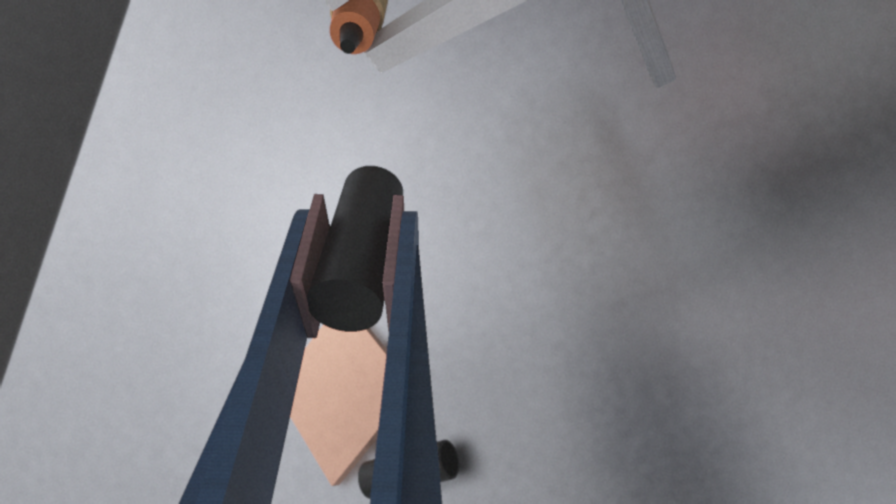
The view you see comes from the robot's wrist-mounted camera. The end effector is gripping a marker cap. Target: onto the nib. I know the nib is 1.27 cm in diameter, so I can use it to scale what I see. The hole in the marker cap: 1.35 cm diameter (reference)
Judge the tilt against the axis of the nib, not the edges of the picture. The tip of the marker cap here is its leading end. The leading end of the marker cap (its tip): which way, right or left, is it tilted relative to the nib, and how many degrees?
Right, 3°
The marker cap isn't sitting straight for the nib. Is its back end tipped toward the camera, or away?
Toward
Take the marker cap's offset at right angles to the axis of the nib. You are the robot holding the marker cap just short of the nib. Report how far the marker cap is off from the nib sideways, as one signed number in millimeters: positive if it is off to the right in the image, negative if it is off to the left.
+14.3 mm
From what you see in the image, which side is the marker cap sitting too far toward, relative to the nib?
The right
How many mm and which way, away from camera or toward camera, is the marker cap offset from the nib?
27.1 mm away from the camera.
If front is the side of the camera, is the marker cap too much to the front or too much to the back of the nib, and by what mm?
Too much to the back, 27.1 mm.
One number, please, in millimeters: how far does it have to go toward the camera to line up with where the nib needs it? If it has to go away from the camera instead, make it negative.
+27.1 mm
